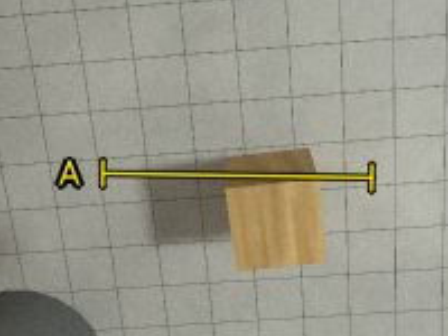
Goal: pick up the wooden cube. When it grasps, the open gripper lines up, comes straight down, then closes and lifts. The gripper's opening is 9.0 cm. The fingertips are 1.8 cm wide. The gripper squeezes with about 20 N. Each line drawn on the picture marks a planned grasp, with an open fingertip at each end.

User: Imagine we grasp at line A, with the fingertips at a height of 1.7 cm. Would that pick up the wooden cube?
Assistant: Yes
